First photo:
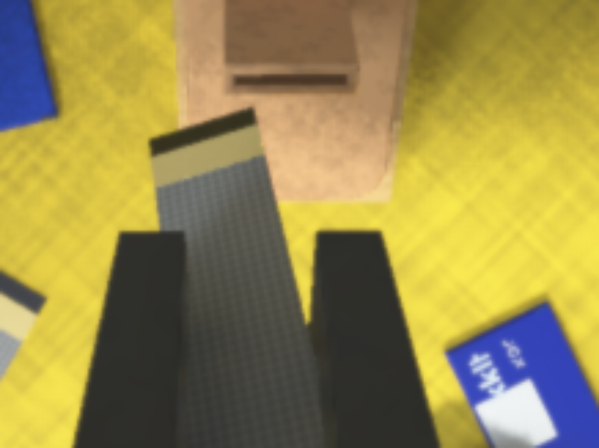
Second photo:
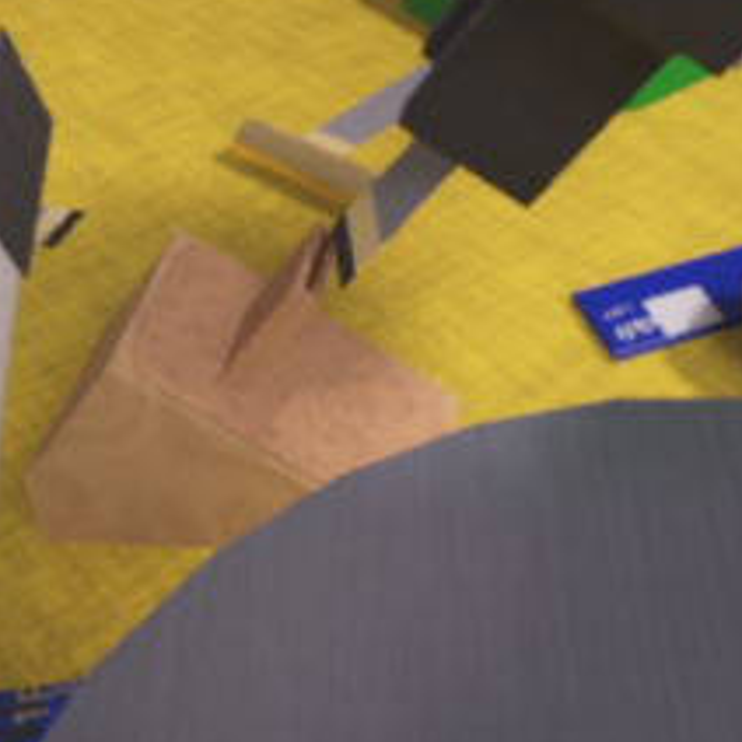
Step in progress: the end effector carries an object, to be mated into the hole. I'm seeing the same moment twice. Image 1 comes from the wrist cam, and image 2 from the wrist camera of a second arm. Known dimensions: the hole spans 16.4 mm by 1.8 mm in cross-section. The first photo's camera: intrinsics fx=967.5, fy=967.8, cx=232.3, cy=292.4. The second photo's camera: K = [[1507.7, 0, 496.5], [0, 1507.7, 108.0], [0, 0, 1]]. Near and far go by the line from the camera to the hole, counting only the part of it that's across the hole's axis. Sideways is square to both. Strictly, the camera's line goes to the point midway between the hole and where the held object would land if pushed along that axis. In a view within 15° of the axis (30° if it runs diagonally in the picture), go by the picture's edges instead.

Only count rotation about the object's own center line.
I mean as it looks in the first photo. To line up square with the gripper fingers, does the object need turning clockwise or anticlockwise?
clockwise

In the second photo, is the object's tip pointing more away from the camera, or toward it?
away

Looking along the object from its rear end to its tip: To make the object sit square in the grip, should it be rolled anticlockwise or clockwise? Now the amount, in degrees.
clockwise, 16°
